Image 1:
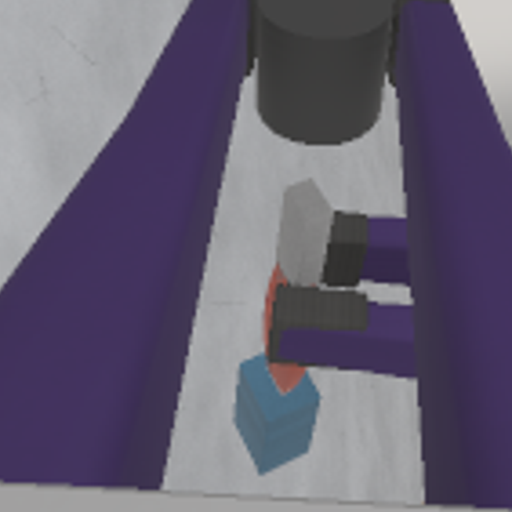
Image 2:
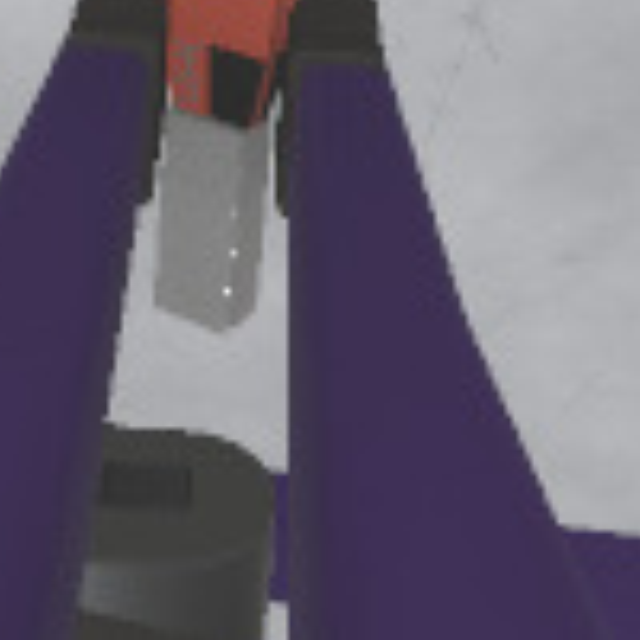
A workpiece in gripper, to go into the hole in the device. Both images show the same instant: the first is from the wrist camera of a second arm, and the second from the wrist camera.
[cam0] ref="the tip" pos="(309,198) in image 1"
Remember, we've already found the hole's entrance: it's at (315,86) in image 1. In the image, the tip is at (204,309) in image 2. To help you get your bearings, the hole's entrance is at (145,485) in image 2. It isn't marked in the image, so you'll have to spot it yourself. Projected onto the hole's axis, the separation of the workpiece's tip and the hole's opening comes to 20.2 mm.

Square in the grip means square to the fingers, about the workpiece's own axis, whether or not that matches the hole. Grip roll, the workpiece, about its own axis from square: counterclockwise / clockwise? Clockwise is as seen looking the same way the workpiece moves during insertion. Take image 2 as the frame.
clockwise
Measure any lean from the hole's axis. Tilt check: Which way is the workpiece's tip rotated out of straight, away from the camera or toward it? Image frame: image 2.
The tip is rotated 3.7° toward the camera.
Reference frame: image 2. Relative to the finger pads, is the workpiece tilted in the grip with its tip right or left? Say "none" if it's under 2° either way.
none
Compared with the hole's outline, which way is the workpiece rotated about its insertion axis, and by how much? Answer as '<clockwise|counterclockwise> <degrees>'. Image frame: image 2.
clockwise 30.9
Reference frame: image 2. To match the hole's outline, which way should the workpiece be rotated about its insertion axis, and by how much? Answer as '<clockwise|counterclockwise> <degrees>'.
counterclockwise 30.9
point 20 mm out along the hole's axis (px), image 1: (310,174)
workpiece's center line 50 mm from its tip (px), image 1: (282,365)
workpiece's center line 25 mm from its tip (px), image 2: (224,44)
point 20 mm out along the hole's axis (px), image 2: (150,307)
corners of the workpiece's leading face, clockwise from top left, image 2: (152,307), (184,283), (256,312), (226,337)
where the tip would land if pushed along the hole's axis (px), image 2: (196,489)
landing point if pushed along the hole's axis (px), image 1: (314,109)
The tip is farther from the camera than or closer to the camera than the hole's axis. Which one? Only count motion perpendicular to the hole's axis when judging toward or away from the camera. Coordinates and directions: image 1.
closer
